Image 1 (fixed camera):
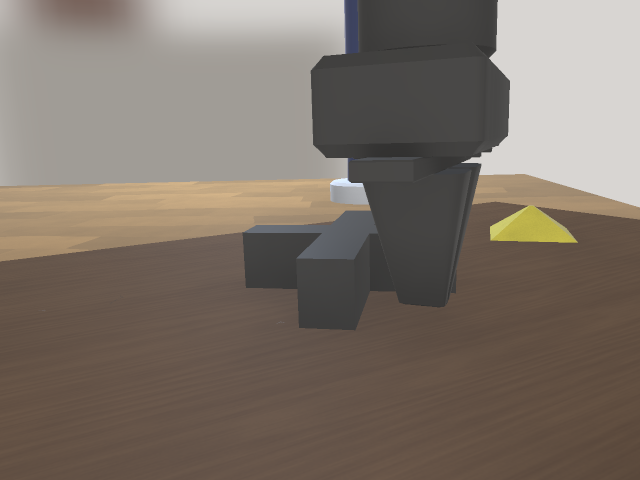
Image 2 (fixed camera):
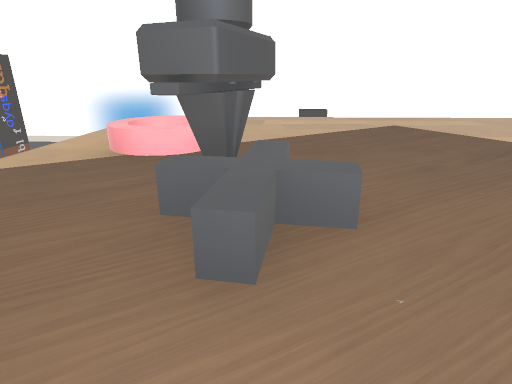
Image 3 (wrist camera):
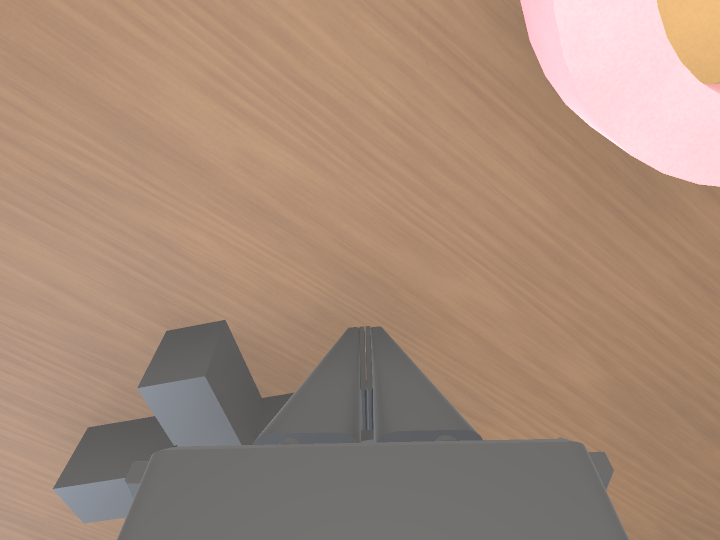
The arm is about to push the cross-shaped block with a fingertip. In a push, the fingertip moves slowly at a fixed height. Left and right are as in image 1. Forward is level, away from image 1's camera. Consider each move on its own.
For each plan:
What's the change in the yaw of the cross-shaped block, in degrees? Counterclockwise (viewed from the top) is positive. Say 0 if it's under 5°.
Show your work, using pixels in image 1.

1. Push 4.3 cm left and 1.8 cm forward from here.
Center of mass: (349, 256)
Path: (424, 302) to (309, 291)
Looking along the push, its line passes 4.9 cm left of the center of mass.
Pushing on the left turns it clockwise.
Answer: -26

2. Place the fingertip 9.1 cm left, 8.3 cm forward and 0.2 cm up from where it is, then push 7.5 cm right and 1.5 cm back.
Center of mass: (349, 256)
Path: (220, 255) to (365, 257)
Looking along the push, its line passes 0.7 cm left of the center of mass.
Pushing on the left turns it clockwise.
Answer: -15

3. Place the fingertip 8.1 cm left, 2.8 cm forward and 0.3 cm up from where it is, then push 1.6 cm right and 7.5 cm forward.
Center of mass: (349, 256)
Path: (219, 280) to (273, 243)
Looking along the push, its line passes 4.8 cm left of the center of mass.
Pushing on the left turns it clockwise.
Answer: -44

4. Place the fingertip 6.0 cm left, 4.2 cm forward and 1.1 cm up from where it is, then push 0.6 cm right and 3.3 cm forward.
Center of mass: (349, 256)
Path: (271, 254) to (290, 240)
Looking along the push, its line passes 3.1 cm left of the center of mass.
Pushing on the left turns it clockwise.
Answer: -23
